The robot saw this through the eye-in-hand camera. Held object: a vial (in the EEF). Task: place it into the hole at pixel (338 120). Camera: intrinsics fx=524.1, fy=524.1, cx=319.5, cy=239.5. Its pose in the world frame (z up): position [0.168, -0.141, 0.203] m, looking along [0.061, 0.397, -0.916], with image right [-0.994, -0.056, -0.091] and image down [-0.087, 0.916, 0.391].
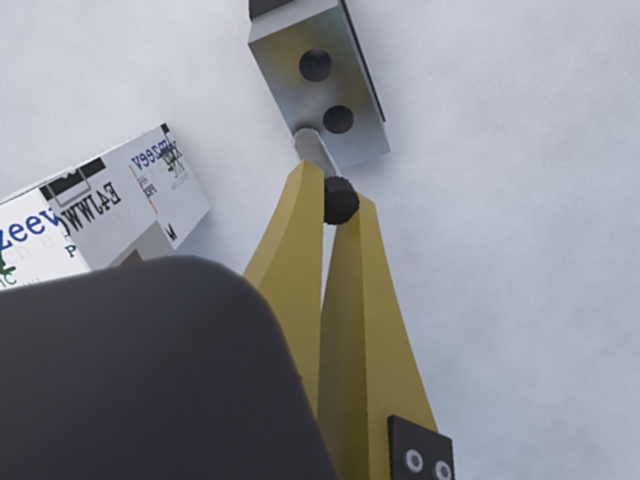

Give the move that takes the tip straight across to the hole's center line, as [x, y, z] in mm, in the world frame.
[-10.7, -6.7, 0.5]
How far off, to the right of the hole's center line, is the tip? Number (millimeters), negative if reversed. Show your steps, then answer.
Tip at [305, 140], hole at [338, 120]
Gap along the axis ≈ 2.2 mm
Pushed straight in, it lands at [305, 137]
Its miss has a component of 34.0 px to the left
Scale that way ≈ 2.99 px/mm
Offset = 34.0 / 2.99 = 11.4 mm
So: -11.4
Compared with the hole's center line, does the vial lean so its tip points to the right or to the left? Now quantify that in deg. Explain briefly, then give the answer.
Tip at [305, 140]
30 mm back along its center line: [329, 189]
If it were straight, that would be at [305, 191]
The difference has a component of 24.0 px to the right
At about 3.44 px/mm, that's 24.0 / 3.44 = 7.0 mm
Its rear end leans asin(7.0 / 30) = 13° that way, so its tip points to the left
So: 13° left
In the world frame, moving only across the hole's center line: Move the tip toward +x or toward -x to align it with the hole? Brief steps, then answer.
Move to the right ≈ 11.3 mm, along [-0.99, -0.12, -0.10]
Move away from the viewer ≈ -5.7 mm, along [-0.08, 0.95, -0.29]
x: 11.3 × -0.99 + -5.7 × -0.08 = -10.7 mm
So: -x
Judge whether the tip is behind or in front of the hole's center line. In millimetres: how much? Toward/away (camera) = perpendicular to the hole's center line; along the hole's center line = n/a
5.7 mm behind
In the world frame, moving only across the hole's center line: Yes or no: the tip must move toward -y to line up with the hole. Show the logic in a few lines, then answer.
Move to the right ≈ 11.3 mm, along [-0.99, -0.12, -0.10]
Move away from the viewer ≈ -5.7 mm, along [-0.08, 0.95, -0.29]
y: 11.3 × -0.12 + -5.7 × 0.95 = -6.8 mm
So: yes
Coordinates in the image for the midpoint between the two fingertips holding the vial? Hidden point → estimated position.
[332, 185]
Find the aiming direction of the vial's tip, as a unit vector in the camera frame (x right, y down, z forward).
[-0.26, -0.62, 0.74]
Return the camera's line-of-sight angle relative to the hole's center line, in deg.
27
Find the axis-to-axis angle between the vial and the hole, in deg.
13
